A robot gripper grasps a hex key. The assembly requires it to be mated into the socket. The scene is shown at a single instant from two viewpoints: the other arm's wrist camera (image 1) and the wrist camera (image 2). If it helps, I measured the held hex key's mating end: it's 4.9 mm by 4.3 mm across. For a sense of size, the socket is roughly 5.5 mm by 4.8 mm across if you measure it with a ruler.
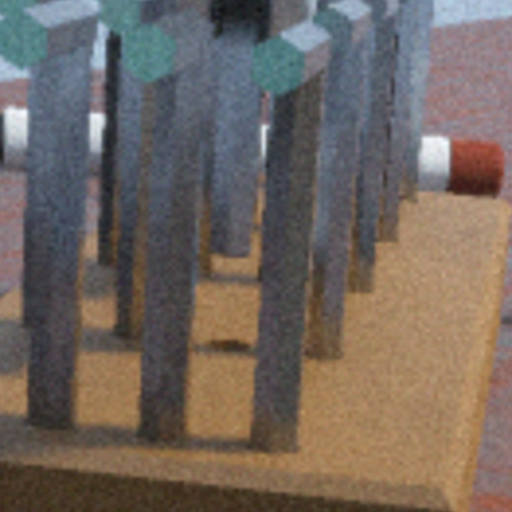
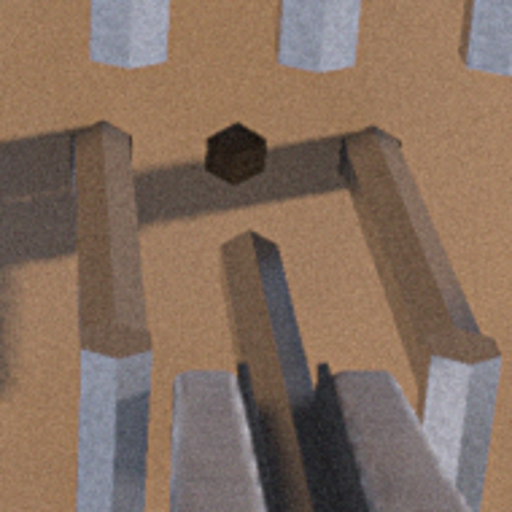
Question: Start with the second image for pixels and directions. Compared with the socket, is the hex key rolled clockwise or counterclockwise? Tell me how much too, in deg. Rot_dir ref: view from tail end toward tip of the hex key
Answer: 1° counterclockwise
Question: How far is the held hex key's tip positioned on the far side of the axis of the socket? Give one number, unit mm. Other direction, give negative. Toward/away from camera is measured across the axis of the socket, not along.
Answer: 3.7
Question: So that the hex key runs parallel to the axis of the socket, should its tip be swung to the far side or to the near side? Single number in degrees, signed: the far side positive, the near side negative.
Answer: -1
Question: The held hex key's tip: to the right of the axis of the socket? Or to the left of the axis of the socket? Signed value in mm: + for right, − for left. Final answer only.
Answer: -0.8
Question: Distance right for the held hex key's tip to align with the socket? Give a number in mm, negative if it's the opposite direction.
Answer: 0.8
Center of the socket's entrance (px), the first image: (228, 345)
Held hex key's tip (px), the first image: (230, 254)
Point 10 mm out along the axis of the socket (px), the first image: (233, 257)
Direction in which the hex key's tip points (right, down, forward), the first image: [-0.09, 0.96, 0.27]
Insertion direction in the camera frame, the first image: [-0.09, 0.95, 0.28]
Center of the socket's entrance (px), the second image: (235, 154)
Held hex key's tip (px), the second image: (248, 258)
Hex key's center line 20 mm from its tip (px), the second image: (275, 385)
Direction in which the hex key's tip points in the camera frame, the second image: [-0.01, -0.43, 0.90]
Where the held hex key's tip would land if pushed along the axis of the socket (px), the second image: (235, 199)
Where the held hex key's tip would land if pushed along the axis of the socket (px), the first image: (224, 353)
